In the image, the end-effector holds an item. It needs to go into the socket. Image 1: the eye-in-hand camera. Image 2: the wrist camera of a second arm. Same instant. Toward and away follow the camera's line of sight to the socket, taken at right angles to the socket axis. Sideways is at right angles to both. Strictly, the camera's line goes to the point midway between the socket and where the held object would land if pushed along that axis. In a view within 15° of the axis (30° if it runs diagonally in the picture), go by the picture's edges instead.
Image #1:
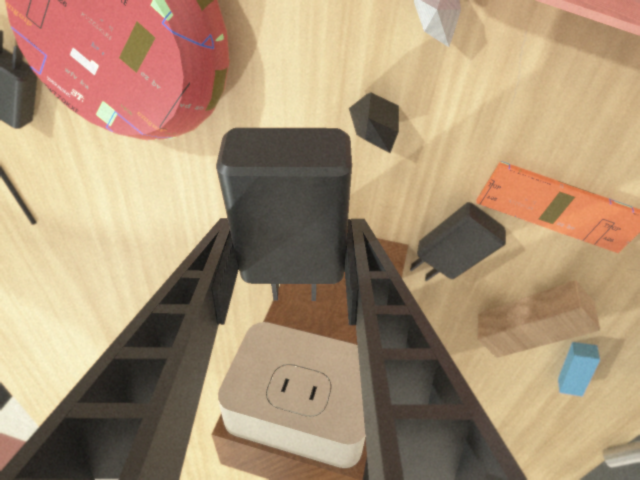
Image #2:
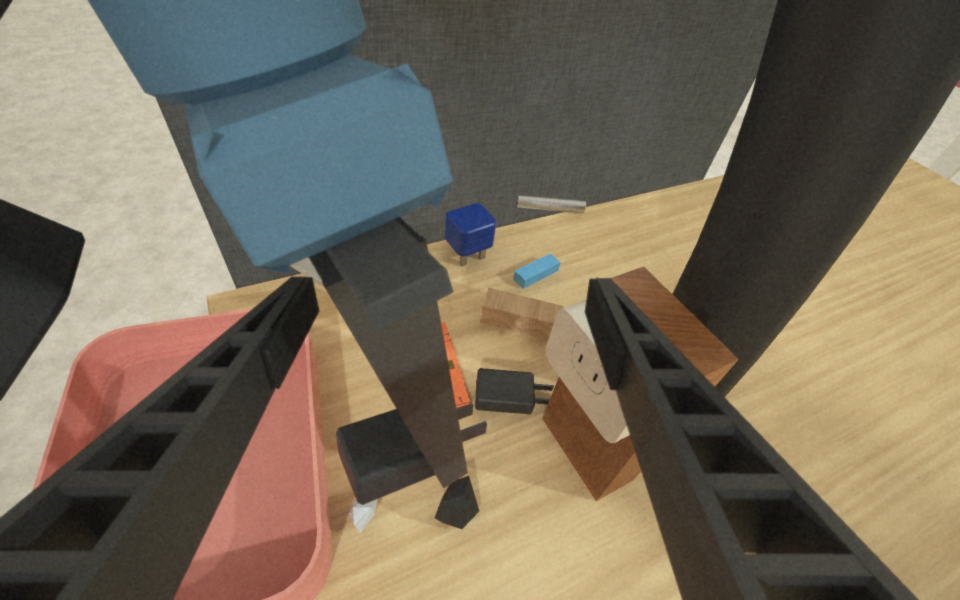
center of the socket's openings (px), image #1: [299, 389]
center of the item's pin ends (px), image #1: [295, 293]
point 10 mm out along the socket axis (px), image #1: [298, 377]
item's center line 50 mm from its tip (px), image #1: [287, 182]
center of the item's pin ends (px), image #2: [479, 417]
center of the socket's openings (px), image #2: [587, 368]
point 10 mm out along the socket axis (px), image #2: [572, 374]
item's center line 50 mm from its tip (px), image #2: [373, 456]
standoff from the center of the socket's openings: 64 mm
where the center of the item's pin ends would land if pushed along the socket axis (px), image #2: [589, 369]
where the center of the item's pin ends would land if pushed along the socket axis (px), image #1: [296, 388]

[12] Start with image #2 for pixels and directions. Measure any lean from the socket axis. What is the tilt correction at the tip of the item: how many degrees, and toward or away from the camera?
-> 6° toward the camera

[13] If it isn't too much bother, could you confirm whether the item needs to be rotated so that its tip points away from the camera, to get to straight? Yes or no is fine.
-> No

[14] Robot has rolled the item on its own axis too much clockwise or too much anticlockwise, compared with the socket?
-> anticlockwise

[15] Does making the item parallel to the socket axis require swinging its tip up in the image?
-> yes

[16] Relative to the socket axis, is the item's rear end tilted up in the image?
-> yes

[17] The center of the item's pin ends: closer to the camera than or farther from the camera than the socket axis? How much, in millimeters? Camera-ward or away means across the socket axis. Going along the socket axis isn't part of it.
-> closer, 1 mm
